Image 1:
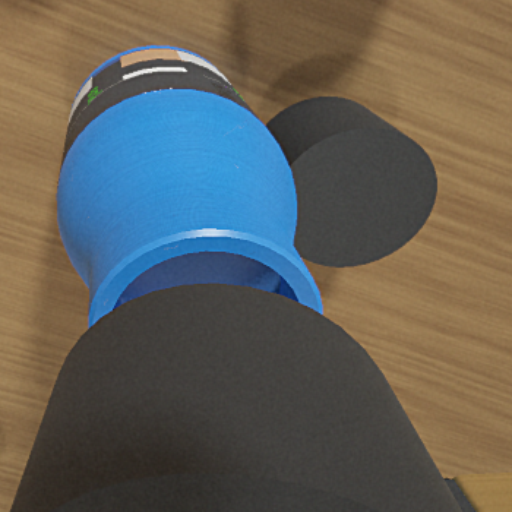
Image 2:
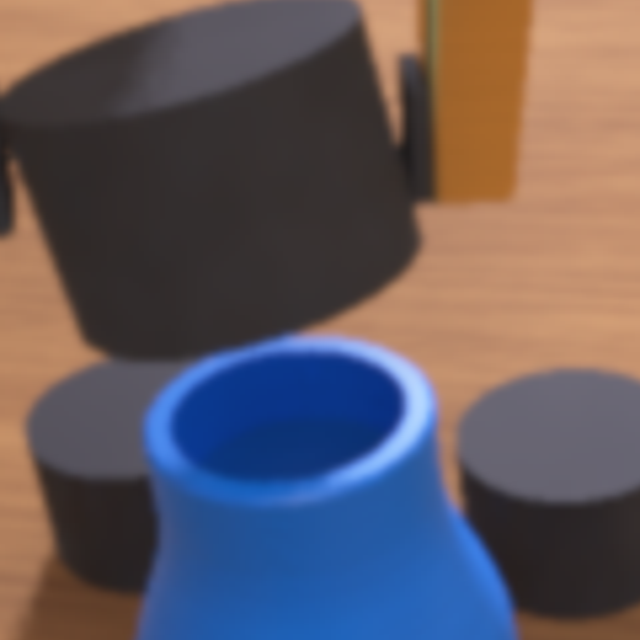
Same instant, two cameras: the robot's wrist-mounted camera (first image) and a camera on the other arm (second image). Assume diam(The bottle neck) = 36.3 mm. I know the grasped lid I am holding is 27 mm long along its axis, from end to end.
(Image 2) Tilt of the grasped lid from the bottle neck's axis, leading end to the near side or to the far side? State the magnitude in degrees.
near side, 10 deg

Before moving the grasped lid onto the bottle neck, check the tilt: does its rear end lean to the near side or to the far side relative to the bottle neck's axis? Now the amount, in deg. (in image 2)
far side, 10 deg

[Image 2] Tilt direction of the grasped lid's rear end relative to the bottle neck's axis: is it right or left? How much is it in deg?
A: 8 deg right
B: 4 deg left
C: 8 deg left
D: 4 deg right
C

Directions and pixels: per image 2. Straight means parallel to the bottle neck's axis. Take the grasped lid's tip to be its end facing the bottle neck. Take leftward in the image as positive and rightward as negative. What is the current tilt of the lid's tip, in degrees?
-8°
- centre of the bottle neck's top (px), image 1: [204, 332]
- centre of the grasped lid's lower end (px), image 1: [216, 436]
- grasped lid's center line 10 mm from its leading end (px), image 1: [221, 506]
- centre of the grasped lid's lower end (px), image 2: [251, 281]
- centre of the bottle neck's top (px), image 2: [288, 412]
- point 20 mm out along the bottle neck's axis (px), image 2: [266, 270]
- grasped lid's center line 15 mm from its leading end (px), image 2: [212, 160]
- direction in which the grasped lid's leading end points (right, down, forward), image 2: [0.22, 0.83, 0.52]
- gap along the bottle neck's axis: 18.7 mm
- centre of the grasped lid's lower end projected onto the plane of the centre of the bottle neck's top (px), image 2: [273, 414]
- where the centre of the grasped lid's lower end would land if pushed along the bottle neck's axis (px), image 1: [192, 331]

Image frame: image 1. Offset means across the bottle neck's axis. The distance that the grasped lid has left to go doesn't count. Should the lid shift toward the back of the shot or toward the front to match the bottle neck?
Toward the back

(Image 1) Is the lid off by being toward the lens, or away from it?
Toward the lens, 0.6 mm.
